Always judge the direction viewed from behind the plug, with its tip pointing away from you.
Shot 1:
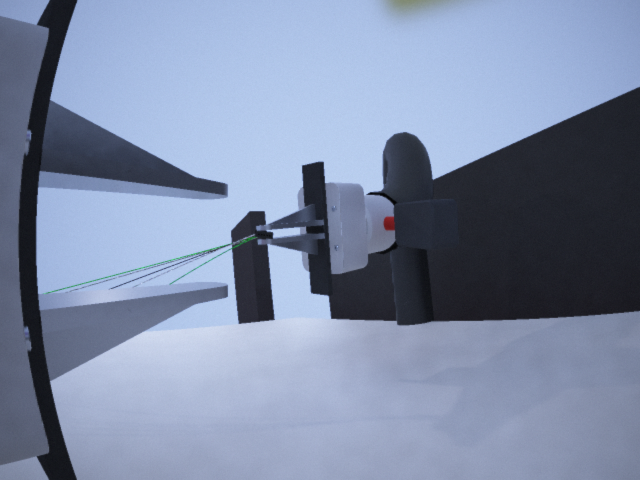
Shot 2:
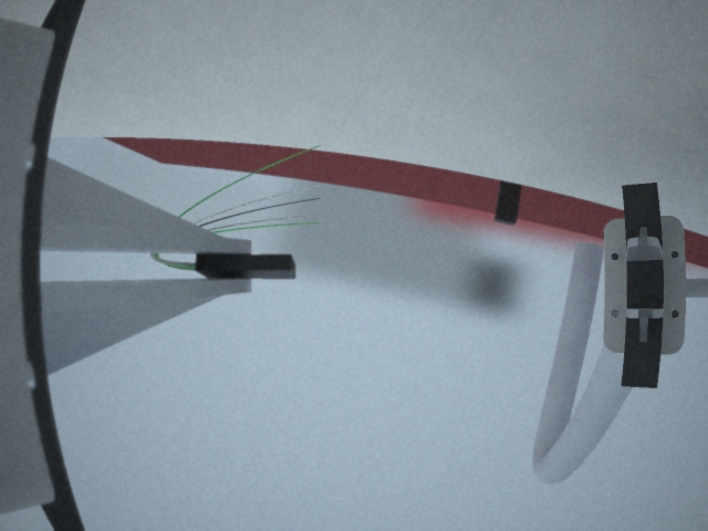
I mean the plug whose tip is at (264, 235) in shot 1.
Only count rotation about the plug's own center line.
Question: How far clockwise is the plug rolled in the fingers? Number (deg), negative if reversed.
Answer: -11.7
